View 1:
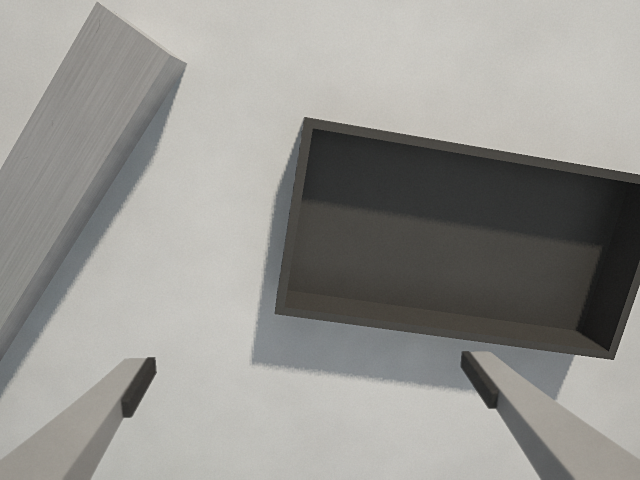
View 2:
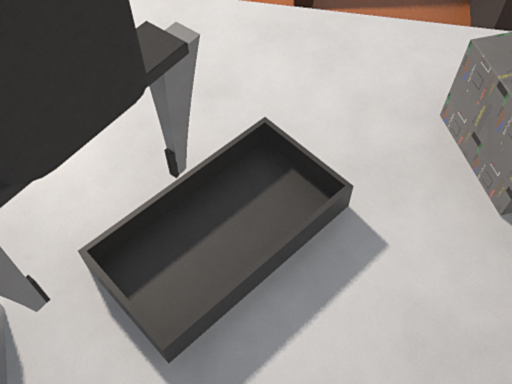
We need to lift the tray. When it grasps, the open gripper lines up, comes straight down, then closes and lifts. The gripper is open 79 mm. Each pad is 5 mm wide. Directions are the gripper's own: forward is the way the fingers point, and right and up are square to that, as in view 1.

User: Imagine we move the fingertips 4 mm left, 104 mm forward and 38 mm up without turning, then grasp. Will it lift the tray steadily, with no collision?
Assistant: Yes.
